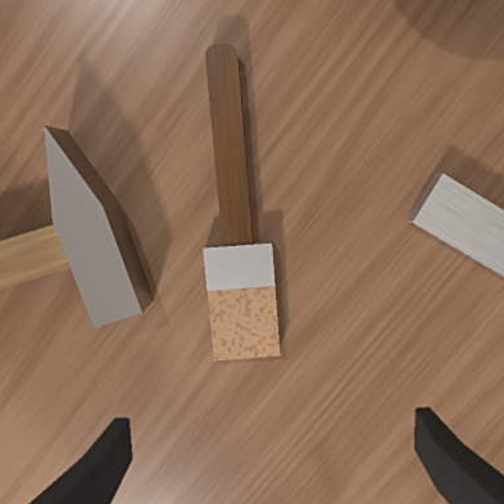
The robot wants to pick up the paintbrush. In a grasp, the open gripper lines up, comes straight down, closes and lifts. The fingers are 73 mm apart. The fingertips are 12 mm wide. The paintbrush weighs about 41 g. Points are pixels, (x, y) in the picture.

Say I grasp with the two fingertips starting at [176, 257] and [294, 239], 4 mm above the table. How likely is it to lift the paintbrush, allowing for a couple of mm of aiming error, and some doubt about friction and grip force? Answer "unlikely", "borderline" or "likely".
likely
